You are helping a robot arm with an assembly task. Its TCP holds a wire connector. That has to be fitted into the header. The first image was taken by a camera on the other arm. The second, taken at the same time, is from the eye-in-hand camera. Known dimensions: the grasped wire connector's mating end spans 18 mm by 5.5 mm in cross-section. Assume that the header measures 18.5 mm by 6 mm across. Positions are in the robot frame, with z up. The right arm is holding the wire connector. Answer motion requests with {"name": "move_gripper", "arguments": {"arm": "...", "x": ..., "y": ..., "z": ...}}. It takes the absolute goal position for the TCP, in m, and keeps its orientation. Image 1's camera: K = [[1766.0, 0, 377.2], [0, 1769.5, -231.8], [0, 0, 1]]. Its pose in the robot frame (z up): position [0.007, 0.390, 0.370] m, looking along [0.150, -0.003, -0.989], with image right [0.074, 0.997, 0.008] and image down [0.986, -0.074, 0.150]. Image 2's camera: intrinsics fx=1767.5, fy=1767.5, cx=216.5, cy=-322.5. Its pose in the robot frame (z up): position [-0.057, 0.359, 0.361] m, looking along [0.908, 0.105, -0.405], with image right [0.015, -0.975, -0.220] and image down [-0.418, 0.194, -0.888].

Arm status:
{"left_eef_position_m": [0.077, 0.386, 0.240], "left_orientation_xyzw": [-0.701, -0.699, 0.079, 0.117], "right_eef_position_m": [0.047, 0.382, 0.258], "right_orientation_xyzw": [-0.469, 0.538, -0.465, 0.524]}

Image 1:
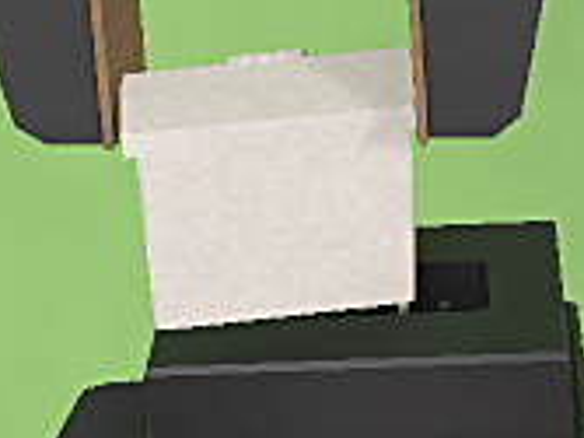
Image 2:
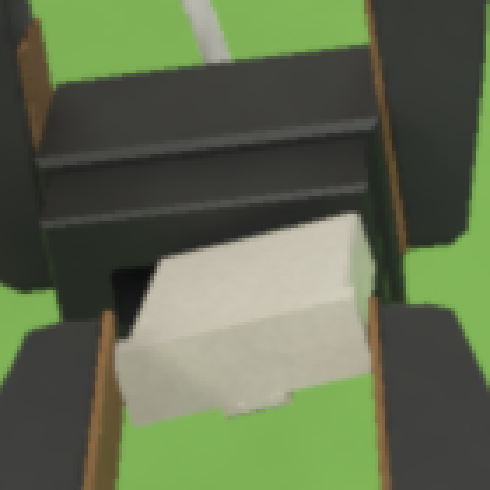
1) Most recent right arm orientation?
[-0.469, 0.538, -0.465, 0.524]

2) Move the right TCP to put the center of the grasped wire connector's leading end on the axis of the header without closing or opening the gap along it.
{"name": "move_gripper", "arguments": {"arm": "right", "x": 0.046, "y": 0.387, "z": 0.255}}
